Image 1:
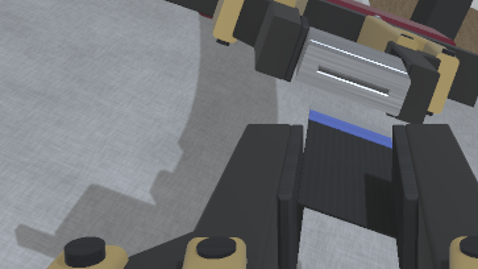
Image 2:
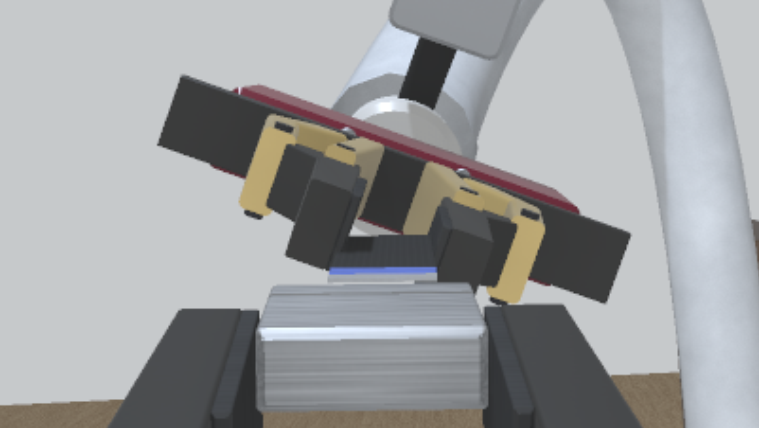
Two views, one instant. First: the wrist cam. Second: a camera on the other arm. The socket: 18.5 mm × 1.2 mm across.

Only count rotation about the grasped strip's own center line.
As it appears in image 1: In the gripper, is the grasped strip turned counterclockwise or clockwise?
clockwise
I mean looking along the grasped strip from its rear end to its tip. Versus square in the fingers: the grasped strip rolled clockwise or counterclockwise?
clockwise
